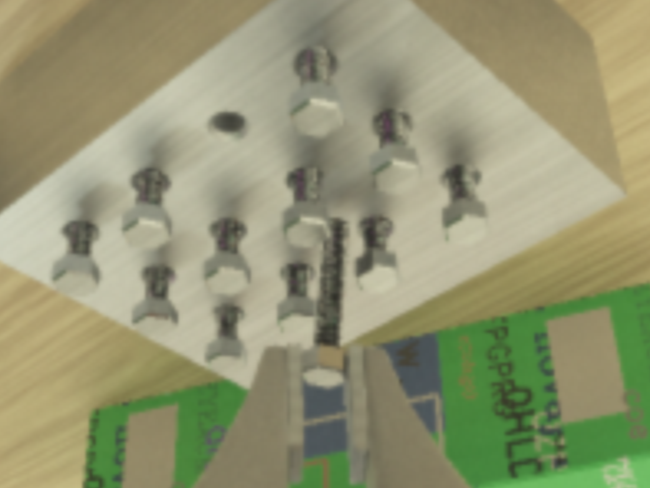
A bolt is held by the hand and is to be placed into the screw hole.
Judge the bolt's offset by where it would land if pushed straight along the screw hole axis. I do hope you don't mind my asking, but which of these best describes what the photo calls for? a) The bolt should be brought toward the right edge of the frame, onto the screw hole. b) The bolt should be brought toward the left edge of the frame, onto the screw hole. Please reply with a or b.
b
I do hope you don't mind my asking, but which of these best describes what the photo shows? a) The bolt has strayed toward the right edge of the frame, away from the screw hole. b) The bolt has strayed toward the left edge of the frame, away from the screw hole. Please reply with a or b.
a
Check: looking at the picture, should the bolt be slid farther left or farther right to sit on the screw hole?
Farther left
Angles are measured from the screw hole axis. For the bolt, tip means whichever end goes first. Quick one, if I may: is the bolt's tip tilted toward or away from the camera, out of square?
Toward
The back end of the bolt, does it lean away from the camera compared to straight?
Yes
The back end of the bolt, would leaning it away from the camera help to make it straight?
No
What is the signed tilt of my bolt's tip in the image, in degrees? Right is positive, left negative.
6°
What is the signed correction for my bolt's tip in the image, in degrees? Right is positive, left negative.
-6°
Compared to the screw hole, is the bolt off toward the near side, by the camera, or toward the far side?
Toward the far side, 13.8 mm.
